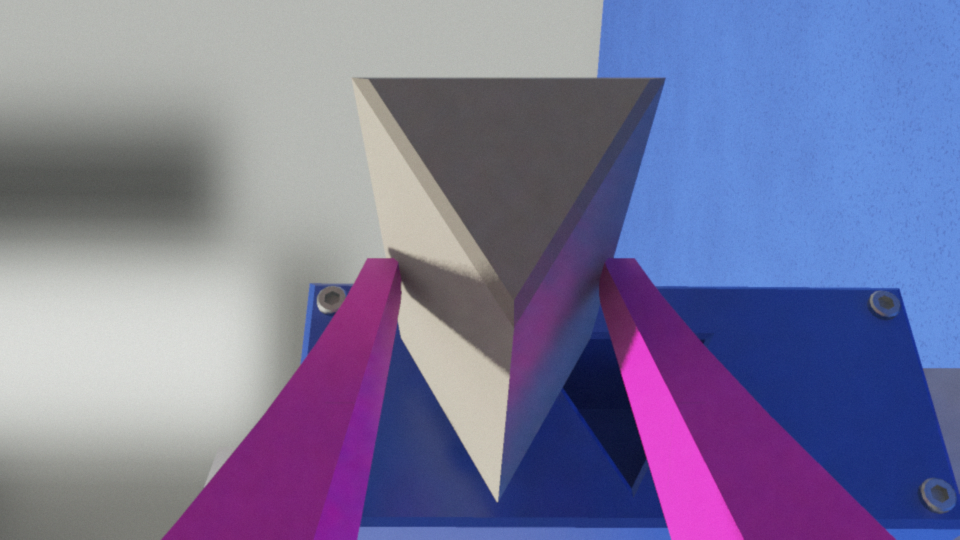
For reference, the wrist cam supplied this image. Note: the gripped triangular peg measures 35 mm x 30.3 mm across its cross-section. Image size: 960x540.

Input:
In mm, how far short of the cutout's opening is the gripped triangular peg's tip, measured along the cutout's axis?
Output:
10.0 mm
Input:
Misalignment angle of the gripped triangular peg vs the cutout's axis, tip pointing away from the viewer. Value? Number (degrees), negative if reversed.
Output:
+5
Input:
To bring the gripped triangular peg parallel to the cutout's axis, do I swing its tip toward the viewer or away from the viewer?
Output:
toward
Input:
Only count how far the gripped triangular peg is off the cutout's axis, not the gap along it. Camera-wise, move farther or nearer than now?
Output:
Farther
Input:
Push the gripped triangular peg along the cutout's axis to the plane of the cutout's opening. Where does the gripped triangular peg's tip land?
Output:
(494, 413)
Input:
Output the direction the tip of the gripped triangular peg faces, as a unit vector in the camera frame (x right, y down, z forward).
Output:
[0.00, 0.45, 0.89]
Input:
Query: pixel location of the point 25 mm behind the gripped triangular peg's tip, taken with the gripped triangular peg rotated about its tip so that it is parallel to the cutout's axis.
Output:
(501, 325)
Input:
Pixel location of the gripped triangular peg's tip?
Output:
(496, 391)
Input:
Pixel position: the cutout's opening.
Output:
(622, 383)
